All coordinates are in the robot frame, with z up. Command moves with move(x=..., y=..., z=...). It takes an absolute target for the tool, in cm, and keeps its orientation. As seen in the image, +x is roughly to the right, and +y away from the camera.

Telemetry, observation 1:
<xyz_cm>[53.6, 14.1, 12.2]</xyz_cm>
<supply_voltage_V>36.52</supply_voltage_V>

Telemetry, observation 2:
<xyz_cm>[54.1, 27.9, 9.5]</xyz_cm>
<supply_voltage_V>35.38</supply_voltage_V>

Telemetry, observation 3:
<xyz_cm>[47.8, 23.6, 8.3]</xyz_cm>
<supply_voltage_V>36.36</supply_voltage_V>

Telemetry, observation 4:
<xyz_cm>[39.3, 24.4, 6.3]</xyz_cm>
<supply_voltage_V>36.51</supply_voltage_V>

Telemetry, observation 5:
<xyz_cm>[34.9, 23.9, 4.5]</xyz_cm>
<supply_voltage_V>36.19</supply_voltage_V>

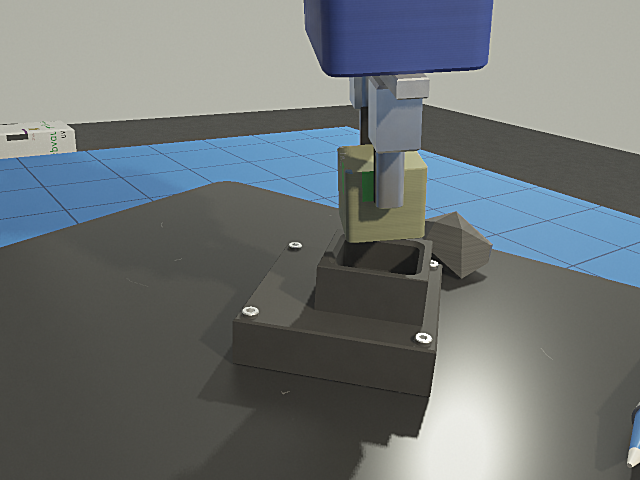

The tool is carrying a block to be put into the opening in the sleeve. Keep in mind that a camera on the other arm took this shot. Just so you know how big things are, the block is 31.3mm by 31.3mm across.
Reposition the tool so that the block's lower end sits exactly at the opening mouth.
move(x=35.0, y=24.0, z=3.2)
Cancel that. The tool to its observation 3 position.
move(x=47.8, y=23.6, z=8.3)
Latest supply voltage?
36.19 V
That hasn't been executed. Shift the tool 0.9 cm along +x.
move(x=35.8, y=23.9, z=4.5)
